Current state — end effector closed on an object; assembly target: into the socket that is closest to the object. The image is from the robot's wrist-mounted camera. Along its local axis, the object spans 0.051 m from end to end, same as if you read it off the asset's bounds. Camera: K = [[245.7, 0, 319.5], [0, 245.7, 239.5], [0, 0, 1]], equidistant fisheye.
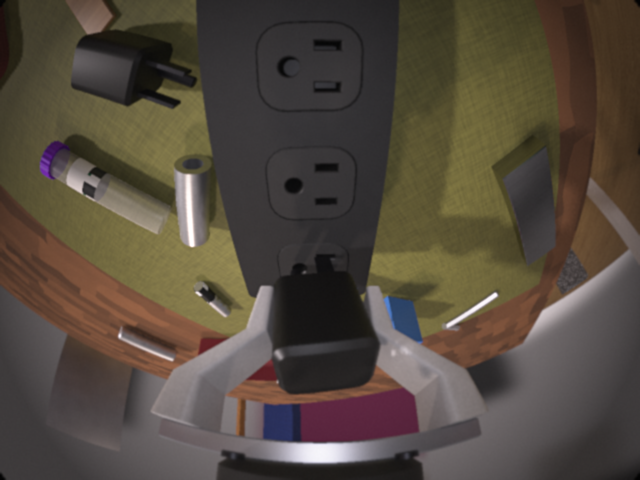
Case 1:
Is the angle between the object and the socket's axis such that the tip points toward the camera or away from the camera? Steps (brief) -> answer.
If it were straight, the object would be seen about 46° from end-on
It's seen about 33° from end-on
Its tail end leans 46 - 33 = 13° toward the camera, so its tip points away from the camera
So: Away
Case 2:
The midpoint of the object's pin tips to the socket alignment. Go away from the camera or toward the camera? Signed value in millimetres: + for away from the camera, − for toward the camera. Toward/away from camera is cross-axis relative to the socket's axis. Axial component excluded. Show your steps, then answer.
Tip at (309, 271), socket at (313, 268)
Gap along the axis ≈ 2.4 mm
Pushed straight in, it lands at (309, 267)
Its miss has a component of 0.9 px toward the camera
Scale that way ≈ 1.64 px/mm
Offset = 0.9 / 1.64 = 0.5 mm
So: +0.5
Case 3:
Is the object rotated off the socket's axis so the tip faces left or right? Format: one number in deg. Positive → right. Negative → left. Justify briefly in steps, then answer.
Tip at (309, 271)
50 mm back along its center line: (327, 372)
If it were straight, that would be at (312, 390)
The difference has a component of 15.6 px right
At about 3.58 px/mm, that's 15.6 / 3.58 = 4.4 mm
Its tail end leans asin(4.4 / 50) = 5° that way, so its tip points left
So: -5
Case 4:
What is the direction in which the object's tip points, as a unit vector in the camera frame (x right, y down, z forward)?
[-0.13, -0.43, 0.89]
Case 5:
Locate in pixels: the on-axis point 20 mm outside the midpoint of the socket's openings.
(314, 306)
